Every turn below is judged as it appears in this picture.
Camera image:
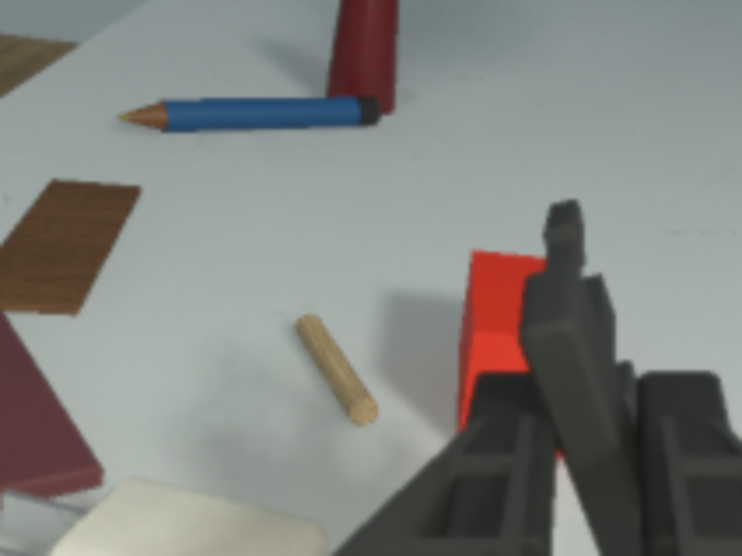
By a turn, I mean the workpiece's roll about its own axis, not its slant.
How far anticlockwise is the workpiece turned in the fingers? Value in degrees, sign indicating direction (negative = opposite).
16
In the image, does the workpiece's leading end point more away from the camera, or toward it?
Away
